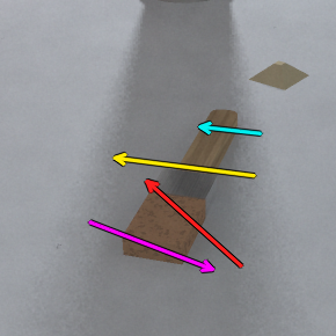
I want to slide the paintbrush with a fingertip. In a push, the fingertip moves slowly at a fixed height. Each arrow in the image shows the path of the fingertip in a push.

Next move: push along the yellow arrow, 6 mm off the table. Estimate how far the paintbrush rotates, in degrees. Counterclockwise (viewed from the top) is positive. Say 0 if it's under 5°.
48
